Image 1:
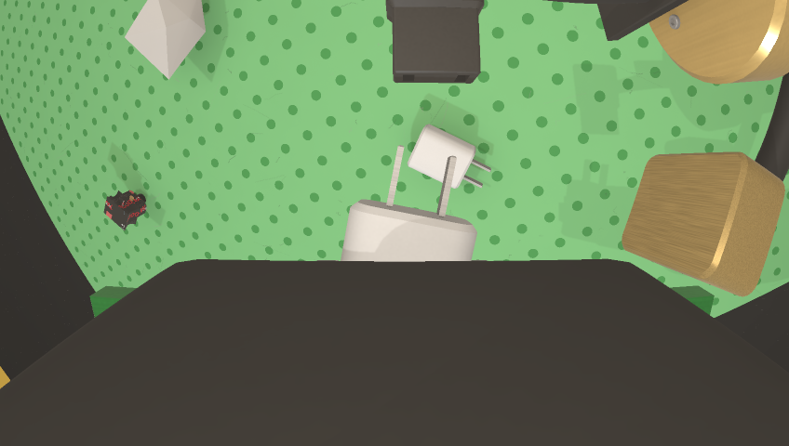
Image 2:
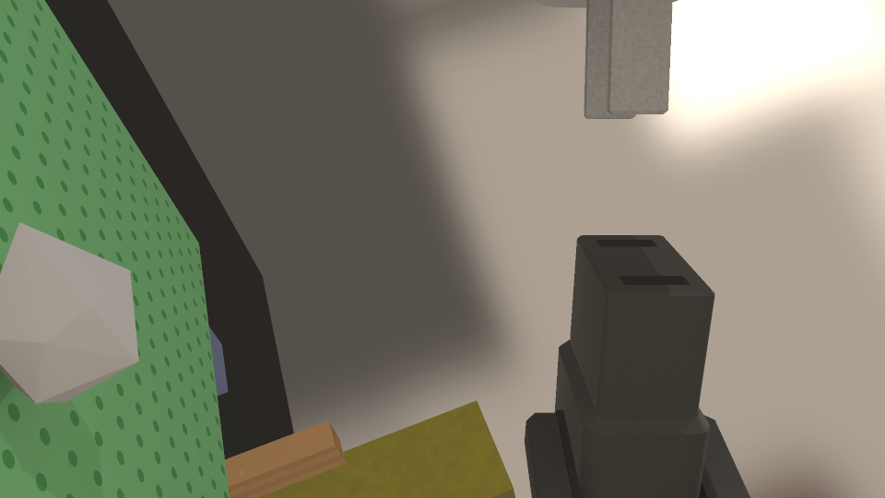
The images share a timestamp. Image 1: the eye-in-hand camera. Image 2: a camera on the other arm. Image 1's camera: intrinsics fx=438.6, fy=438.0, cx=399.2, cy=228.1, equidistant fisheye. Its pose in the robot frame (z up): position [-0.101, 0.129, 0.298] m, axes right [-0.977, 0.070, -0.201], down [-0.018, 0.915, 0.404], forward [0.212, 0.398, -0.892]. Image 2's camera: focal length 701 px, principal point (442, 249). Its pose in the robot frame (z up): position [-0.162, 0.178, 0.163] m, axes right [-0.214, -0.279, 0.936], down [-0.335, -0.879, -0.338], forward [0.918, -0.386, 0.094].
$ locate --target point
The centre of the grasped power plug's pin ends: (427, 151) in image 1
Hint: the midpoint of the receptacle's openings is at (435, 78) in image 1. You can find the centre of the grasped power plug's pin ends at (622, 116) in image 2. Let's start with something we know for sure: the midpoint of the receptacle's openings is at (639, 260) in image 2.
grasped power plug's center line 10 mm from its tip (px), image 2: (625, 29)
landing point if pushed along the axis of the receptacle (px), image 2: (610, 254)
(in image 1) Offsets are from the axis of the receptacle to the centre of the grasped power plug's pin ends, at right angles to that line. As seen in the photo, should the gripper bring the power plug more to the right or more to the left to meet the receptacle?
It should bring it more to the right.
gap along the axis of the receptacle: 17.5 mm
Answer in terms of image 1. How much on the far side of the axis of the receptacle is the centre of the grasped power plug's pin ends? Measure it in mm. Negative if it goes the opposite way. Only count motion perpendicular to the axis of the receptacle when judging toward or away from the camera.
3.0
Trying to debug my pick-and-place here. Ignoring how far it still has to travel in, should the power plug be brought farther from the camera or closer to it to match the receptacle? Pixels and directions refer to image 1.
Closer
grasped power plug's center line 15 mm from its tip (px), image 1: (414, 211)
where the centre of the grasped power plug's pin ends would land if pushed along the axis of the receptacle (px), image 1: (426, 80)
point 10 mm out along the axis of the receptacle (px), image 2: (647, 182)
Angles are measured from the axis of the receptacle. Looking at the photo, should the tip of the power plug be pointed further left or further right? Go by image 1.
It should be pointed further left.
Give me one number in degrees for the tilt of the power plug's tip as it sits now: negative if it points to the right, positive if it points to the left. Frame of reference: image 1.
-12°
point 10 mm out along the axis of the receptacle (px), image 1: (435, 119)
